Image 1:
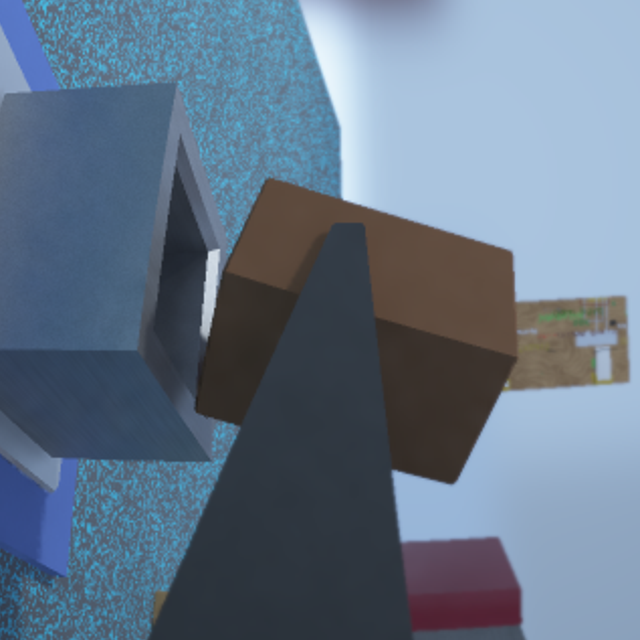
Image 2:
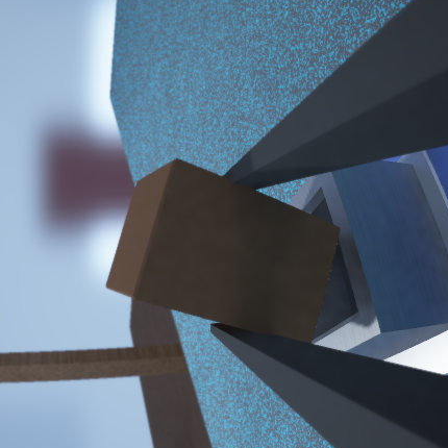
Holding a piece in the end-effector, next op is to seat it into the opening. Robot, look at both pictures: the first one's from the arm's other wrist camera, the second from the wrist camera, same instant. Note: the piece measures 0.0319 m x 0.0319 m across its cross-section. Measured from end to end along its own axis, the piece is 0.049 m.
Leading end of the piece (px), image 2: (293, 283)
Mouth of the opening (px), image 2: (308, 276)
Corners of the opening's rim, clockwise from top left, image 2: (320, 195), (353, 311), (295, 347), (274, 250)
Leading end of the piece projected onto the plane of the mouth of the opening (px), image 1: (185, 292)
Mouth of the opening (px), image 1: (191, 282)
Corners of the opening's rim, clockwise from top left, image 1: (181, 149), (217, 251), (204, 406), (158, 324)
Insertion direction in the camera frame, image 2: [0.98, -0.03, 0.22]
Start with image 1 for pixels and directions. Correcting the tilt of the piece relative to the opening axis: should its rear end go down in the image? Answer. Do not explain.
No
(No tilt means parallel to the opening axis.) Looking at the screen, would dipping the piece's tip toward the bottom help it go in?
Yes
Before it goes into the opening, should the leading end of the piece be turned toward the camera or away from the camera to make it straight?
away
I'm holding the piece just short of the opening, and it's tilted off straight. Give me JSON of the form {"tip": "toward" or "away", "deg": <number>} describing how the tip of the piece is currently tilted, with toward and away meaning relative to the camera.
{"tip": "toward", "deg": 5.6}
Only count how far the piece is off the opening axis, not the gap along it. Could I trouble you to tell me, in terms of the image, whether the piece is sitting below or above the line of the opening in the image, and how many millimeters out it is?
Below, 1.7 mm
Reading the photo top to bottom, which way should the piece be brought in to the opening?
Toward the top
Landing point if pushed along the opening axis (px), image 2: (317, 282)
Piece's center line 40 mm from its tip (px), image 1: (441, 354)
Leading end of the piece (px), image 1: (229, 291)
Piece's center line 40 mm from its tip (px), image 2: (166, 240)
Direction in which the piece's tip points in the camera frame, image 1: [-0.95, -0.29, -0.09]
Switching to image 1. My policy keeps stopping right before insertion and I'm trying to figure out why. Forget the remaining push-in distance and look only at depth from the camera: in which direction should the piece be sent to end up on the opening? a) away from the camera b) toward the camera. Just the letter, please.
a
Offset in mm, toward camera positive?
5.1 mm
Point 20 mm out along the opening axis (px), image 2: (248, 279)
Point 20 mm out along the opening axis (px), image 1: (297, 280)
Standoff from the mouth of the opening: 8.2 mm
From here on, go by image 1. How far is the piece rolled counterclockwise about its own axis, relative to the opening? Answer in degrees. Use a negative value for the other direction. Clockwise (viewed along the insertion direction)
-25.6
